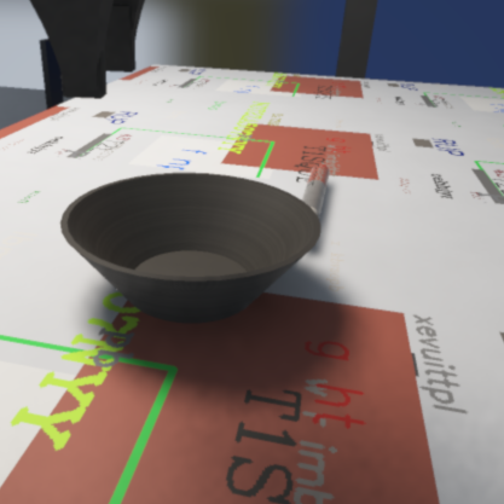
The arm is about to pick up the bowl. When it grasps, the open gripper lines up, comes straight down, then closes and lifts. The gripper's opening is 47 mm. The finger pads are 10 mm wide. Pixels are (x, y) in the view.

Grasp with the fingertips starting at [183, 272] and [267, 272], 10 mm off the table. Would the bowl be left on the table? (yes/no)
yes
